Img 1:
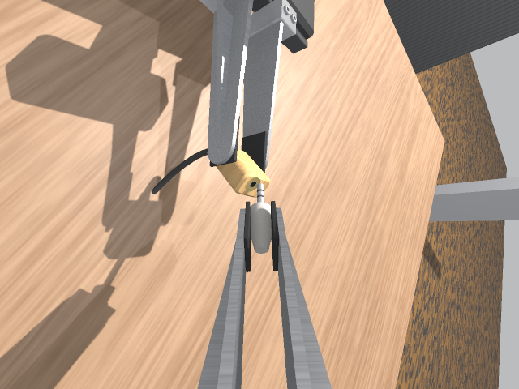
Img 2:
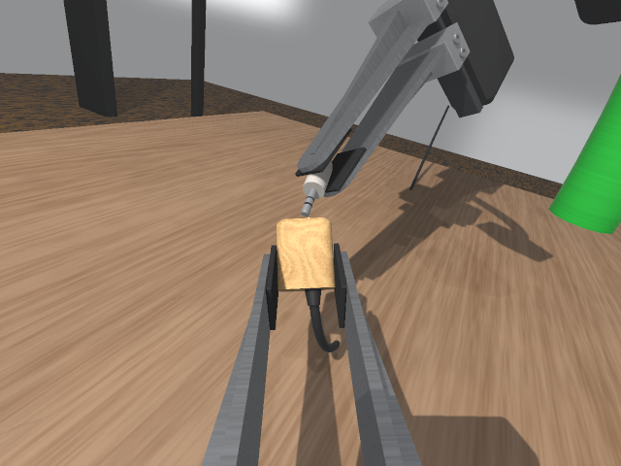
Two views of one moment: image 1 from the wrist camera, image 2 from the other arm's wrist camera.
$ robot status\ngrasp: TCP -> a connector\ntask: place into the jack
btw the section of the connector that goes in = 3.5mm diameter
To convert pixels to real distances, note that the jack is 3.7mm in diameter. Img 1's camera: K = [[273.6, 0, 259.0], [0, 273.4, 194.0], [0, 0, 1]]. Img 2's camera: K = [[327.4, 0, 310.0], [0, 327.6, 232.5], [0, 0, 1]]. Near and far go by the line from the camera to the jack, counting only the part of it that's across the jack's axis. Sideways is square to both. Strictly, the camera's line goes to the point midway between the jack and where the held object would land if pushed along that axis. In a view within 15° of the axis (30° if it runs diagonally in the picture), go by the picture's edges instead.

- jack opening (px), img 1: [253, 184]
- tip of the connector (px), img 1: [260, 184]
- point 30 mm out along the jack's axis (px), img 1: [287, 225]
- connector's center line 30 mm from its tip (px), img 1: [261, 237]
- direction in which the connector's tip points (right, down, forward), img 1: [-0.01, -0.81, 0.59]
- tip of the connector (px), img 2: [304, 214]
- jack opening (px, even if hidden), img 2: [309, 220]
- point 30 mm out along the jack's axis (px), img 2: [306, 152]
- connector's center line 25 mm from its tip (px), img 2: [319, 174]
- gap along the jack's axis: 2 mm
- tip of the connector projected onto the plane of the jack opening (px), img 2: [304, 219]
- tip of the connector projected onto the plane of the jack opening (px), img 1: [258, 182]
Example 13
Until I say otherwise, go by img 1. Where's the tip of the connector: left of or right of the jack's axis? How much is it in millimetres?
right, 3 mm
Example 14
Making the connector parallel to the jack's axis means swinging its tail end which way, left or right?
right
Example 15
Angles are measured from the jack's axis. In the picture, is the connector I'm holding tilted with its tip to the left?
No
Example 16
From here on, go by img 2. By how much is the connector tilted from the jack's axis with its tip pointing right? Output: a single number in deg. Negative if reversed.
-17
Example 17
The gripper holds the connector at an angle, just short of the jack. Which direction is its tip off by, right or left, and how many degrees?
Left, 17 degrees
